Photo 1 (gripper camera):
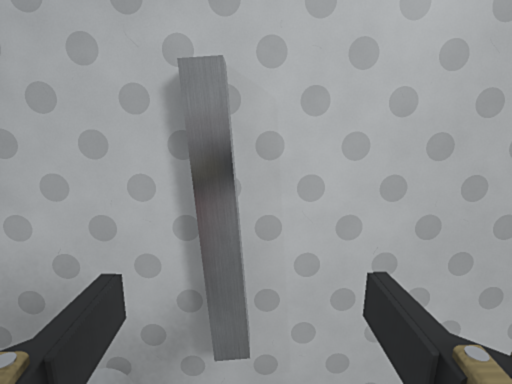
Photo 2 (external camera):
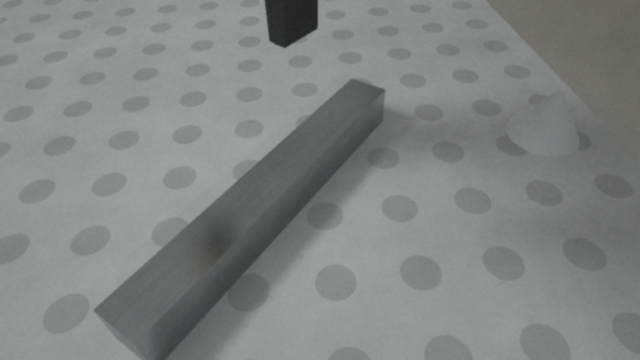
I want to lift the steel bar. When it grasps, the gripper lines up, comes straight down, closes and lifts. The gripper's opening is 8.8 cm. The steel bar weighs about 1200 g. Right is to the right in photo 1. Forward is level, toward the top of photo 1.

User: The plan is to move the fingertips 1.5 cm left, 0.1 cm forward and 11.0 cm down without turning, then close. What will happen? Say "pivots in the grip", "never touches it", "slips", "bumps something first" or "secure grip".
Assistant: secure grip

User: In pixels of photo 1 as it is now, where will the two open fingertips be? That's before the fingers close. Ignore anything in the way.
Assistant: (163, 207) and (285, 207)
